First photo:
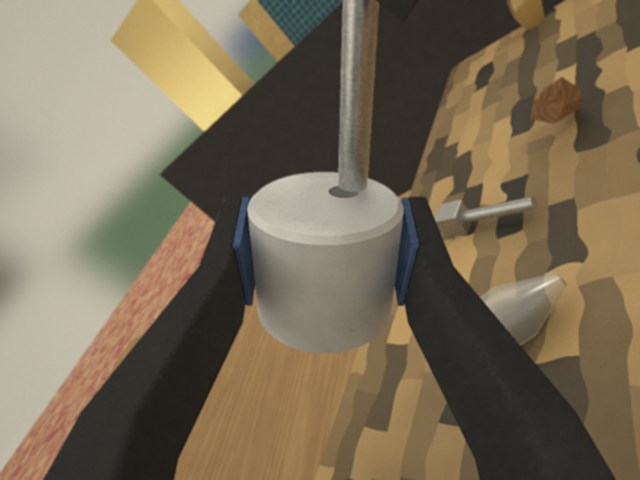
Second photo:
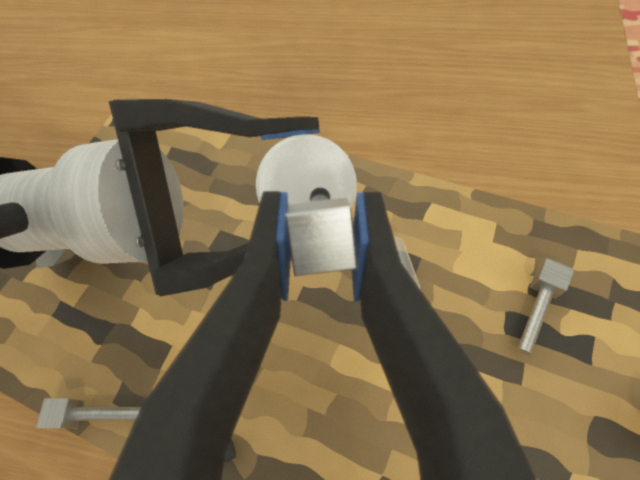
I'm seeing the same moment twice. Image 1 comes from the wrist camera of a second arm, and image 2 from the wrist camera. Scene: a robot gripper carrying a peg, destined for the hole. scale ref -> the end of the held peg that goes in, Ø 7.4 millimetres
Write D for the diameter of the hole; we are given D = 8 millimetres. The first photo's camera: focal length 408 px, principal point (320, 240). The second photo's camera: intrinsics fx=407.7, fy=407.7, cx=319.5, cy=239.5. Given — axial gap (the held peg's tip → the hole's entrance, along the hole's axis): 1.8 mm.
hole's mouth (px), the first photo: (343, 191)
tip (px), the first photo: (352, 185)
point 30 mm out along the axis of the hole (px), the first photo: (348, 66)
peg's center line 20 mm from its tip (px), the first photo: (356, 104)
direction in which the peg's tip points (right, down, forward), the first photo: [0.00, 0.86, 0.52]
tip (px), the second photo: (320, 204)
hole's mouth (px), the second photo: (320, 197)
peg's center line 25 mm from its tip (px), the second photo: (320, 216)
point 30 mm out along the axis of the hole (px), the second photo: (320, 211)
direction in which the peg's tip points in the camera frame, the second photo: [-0.01, -0.24, 0.97]
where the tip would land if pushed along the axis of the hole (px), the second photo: (320, 203)
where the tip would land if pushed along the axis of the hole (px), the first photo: (352, 192)

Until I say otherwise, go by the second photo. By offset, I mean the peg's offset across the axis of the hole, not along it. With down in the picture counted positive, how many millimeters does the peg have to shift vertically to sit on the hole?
-2.2 mm

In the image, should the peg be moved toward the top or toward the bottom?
Top
